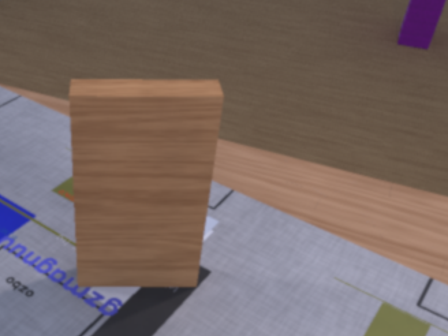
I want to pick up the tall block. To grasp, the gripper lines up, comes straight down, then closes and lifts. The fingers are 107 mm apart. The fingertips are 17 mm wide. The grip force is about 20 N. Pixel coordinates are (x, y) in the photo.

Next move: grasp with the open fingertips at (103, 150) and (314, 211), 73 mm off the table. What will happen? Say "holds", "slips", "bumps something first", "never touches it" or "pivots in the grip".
slips
